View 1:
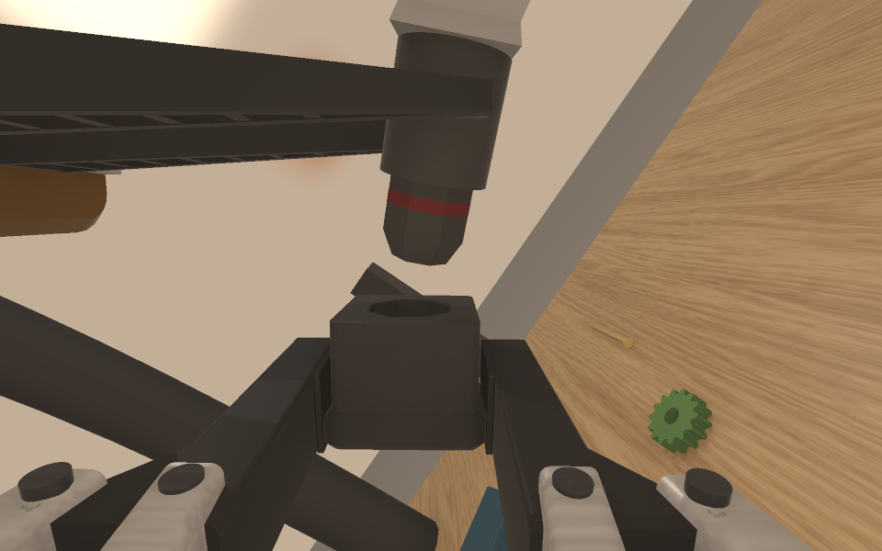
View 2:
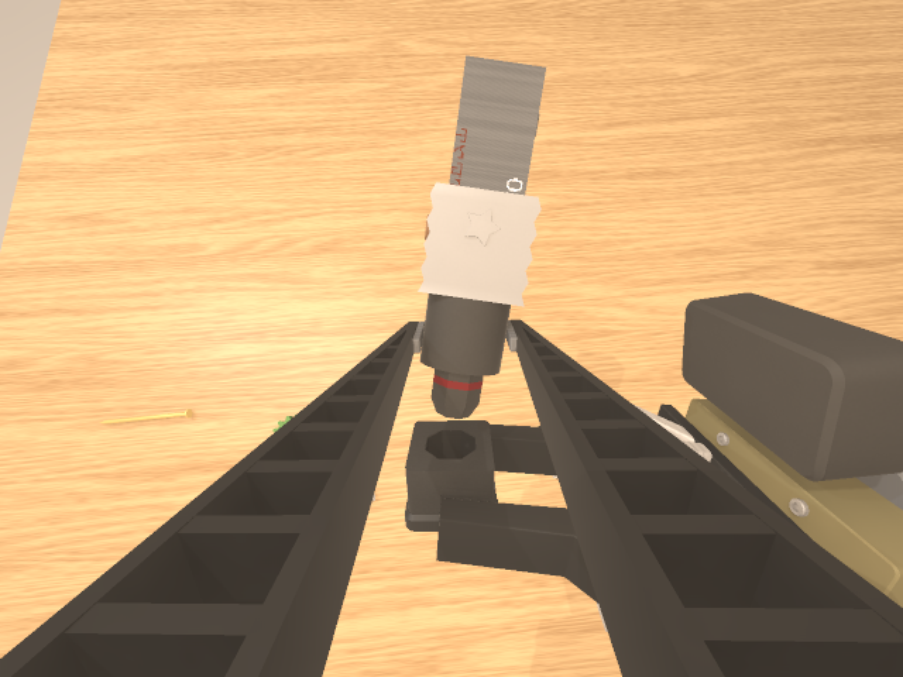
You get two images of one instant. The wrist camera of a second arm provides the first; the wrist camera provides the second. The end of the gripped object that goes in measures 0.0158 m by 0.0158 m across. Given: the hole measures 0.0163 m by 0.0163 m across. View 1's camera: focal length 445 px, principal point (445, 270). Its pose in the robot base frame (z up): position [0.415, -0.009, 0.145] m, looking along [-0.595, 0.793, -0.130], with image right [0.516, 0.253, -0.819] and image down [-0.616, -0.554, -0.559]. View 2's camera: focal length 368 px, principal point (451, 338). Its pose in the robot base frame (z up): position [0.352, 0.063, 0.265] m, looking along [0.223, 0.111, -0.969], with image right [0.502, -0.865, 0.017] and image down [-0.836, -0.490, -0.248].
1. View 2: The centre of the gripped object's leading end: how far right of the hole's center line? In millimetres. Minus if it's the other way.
1.1

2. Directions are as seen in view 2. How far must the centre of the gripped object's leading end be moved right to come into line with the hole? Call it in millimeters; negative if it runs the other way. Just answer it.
-1.1

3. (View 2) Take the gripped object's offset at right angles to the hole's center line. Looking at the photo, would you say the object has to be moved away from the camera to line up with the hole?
No

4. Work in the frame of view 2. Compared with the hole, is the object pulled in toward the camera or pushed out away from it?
Pushed out

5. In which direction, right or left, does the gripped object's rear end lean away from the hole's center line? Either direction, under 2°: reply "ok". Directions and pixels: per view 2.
Right

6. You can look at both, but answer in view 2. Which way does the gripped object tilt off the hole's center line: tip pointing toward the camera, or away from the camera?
Toward

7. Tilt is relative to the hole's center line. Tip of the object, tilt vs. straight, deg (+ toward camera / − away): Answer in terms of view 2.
10°
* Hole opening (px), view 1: (410, 307)
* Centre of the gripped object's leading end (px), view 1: (419, 256)
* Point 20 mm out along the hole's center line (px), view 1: (410, 211)
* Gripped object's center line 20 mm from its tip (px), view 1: (436, 157)
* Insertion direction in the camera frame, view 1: [-0.01, 0.99, 0.13]
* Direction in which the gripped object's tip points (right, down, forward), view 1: [-0.18, 0.94, 0.29]
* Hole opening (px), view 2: (450, 443)
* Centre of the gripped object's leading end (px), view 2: (453, 411)
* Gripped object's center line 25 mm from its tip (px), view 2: (463, 339)
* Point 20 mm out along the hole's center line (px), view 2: (448, 390)
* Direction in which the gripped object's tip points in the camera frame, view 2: [-0.14, 0.97, 0.18]
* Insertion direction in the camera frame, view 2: [0.03, 0.94, 0.34]
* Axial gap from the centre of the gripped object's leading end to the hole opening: 10.9 mm
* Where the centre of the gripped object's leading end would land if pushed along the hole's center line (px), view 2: (453, 439)
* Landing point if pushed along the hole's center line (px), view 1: (419, 308)
